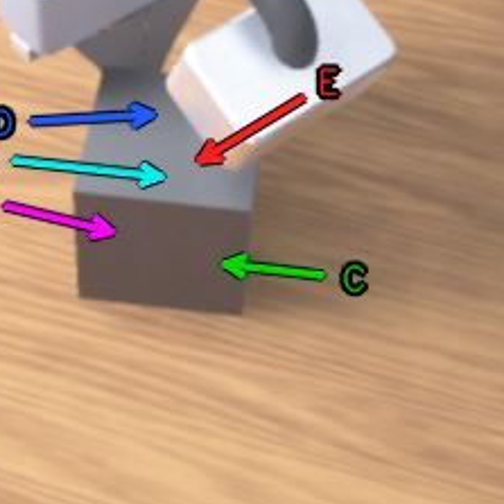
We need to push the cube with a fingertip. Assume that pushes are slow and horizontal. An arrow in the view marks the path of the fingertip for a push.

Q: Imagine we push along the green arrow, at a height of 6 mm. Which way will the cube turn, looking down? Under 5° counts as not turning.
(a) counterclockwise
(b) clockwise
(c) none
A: b
